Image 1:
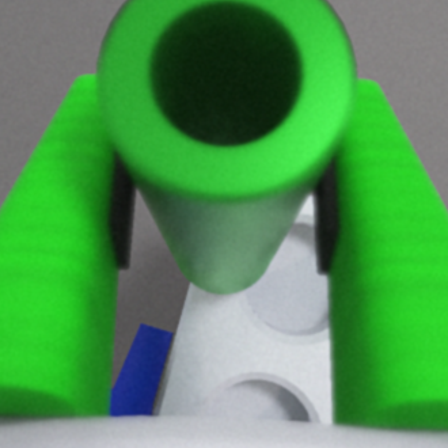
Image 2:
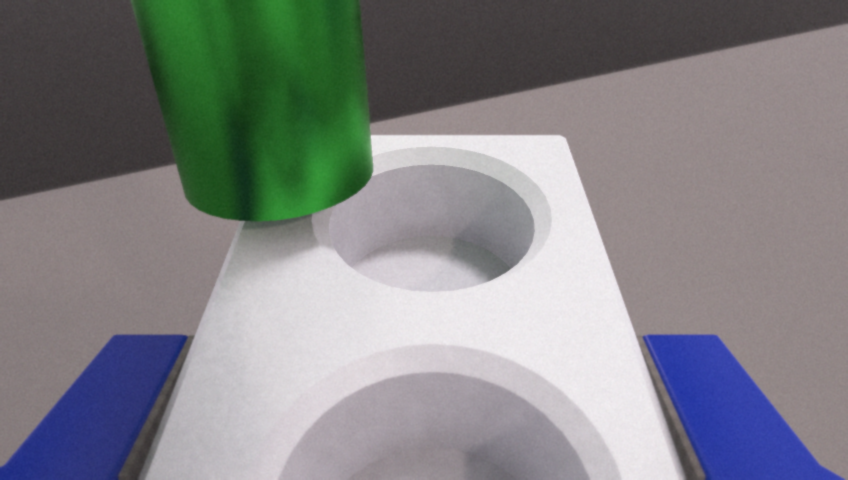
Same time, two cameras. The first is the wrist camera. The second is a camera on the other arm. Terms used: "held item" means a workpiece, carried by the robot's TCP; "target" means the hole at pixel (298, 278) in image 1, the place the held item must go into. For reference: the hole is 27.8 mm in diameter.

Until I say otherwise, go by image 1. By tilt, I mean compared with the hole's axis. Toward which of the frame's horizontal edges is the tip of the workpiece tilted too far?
Toward the bottom edge
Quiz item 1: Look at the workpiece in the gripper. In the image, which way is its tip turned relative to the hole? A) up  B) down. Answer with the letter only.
B
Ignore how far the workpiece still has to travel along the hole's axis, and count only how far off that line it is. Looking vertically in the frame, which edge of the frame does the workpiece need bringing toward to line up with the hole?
The bottom edge
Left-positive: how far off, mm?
18.6 mm
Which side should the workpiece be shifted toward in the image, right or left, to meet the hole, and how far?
Right, 18.6 mm
